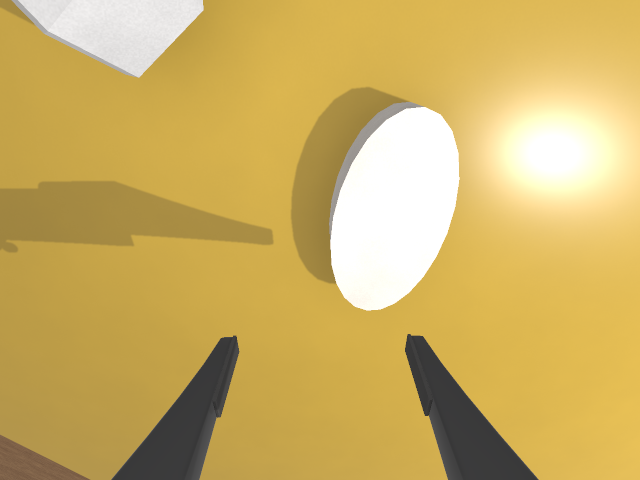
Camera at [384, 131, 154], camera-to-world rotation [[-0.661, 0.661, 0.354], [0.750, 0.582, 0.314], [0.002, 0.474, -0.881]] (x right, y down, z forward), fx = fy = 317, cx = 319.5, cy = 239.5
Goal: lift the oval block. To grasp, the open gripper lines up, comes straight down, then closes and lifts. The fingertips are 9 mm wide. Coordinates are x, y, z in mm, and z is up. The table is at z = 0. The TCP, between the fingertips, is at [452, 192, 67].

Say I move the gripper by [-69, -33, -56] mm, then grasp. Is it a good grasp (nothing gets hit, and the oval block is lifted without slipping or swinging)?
No.

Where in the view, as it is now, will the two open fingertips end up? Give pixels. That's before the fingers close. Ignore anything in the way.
[295, 120] and [444, 118]

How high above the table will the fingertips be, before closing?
10 mm

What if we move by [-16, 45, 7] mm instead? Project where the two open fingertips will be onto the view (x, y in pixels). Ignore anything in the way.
[353, 389] and [517, 387]

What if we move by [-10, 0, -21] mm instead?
[262, 293] and [411, 292]

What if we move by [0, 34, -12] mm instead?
[307, 359] and [449, 357]

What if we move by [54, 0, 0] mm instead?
[168, 409] and [313, 408]

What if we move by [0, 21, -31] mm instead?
[287, 315] and [418, 314]

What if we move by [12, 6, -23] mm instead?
[244, 325] and [381, 324]

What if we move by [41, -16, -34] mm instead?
[180, 320] and [307, 319]
